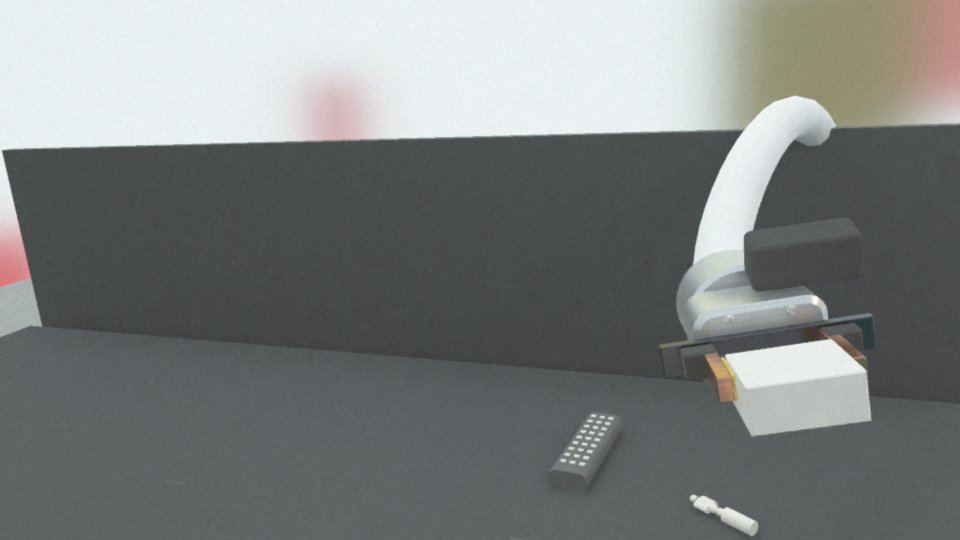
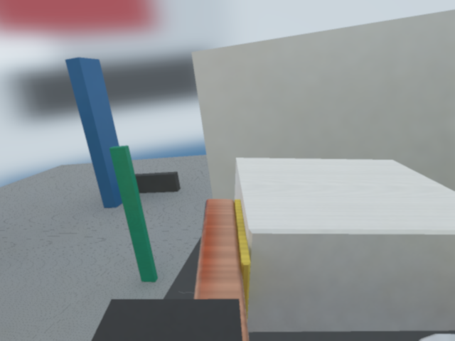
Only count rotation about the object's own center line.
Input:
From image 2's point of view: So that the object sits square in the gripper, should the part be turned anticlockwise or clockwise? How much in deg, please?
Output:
0 degrees
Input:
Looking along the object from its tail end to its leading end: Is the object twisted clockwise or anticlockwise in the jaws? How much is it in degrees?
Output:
0 degrees
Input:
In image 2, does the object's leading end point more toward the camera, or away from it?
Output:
away
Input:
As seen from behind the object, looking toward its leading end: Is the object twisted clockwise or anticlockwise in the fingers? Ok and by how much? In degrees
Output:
0 degrees
